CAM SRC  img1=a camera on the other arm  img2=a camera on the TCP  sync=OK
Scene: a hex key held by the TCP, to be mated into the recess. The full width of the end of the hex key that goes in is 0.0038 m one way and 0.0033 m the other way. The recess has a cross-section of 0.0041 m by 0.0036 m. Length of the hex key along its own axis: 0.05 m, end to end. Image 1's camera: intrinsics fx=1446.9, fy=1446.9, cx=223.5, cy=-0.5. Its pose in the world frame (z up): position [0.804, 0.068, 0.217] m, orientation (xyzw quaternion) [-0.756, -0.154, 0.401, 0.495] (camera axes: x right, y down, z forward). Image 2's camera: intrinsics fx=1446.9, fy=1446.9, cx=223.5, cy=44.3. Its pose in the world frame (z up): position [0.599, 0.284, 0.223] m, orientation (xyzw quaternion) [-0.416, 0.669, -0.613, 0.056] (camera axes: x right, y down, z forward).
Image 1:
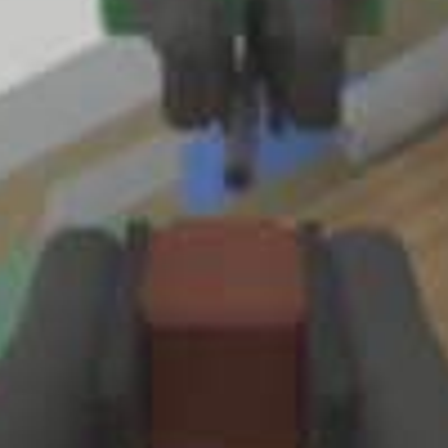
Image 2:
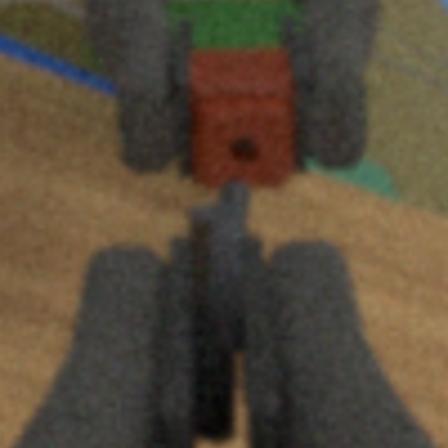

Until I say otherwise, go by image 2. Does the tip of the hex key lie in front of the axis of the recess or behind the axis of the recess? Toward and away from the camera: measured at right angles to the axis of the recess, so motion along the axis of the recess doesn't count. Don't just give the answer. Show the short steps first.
Image 2: tip at (235, 193), recess at (244, 150)
Image 1: tip at (237, 178), recess at (224, 268)
Let g be the gap along the axis, d the offset away from image 2's camera, and s the offset to the right in image 2
s ≈ -1.4 mm
In image 2 it looks 4.7 mm out along the axis: 0.33 g + 0.94 d + 0.01 s = 4.7
In image 1 it looks 9.5 mm out along the axis: 0.4 g - 0.92 d + 0.04 s = 9.5
Solving: g = 19.6 mm, d = -1.9 mm
Answer: in front
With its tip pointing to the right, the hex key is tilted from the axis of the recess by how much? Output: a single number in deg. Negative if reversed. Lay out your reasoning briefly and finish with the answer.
Tip at (235, 193)
30 mm back along its center line: (224, 312)
If it were straight, that would be at (242, 313)
The difference has a component of 17.6 px to the left
At about 11.01 px/mm, that's 17.6 / 11.01 = 1.6 mm
Its back end leans asin(1.6 / 30) = 3° that way, so its tip points to the right
Answer: 3
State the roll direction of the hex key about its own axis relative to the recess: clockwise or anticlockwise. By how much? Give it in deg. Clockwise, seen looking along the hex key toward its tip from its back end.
Can't tell exactly from this view: probably between 13° clockwise and 16° anticlockwise. A closer look or another angle would help.
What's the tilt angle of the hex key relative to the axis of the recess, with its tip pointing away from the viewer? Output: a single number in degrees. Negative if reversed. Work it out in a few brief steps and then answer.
Tip at (235, 193)
30 mm back along its center line: (224, 312)
If it were straight, that would be at (242, 313)
The difference has a component of 2.3 px toward the viewer
At about 10.09 px/mm, that's 2.3 / 10.09 = 0.2 mm
Its back end leans asin(0.2 / 30) = 0° that way
Answer: 0
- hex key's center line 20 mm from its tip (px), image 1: (245, 120)
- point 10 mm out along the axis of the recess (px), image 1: (224, 228)
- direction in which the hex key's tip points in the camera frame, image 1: [-0.05, 0.23, -0.97]
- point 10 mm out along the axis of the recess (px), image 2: (246, 178)
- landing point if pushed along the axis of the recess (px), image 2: (231, 136)
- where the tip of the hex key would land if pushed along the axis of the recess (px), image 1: (239, 250)
